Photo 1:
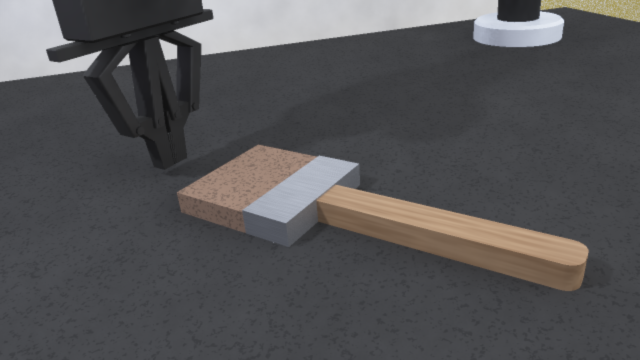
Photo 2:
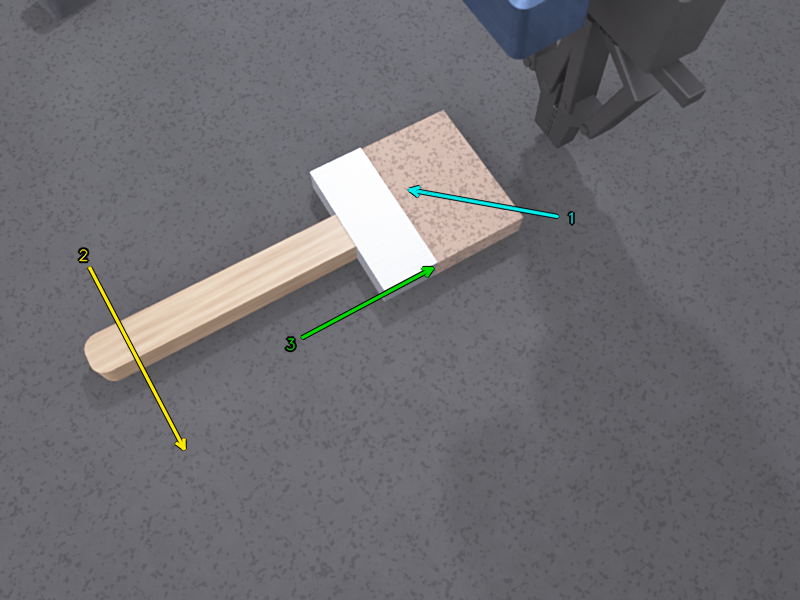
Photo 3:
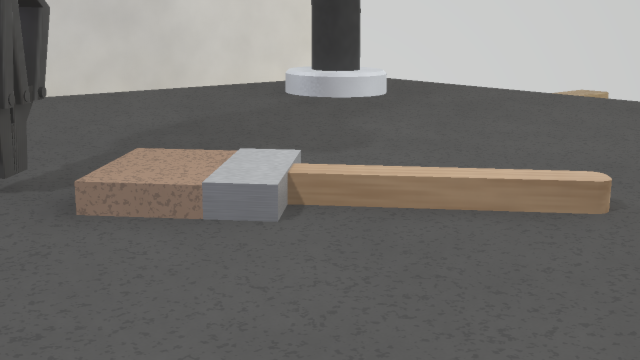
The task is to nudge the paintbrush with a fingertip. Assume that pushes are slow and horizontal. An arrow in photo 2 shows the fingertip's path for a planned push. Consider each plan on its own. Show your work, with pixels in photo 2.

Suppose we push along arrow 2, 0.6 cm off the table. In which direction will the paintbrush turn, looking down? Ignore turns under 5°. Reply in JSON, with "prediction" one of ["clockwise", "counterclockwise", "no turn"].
Center of mass: (352, 233)
Path: (89, 267) to (184, 448)
Looking along the push, its line passes 10.5 cm right of the center of mass.
Pushing on the right turns it counterclockwise.
Answer: {"prediction": "counterclockwise"}

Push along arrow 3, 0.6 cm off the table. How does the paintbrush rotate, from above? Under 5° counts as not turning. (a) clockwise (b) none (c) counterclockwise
Center of mass: (352, 233)
Path: (302, 337) to (432, 268)
Looking along the push, its line passes 3.3 cm right of the center of mass.
Pushing on the right turns it counterclockwise.
Answer: c
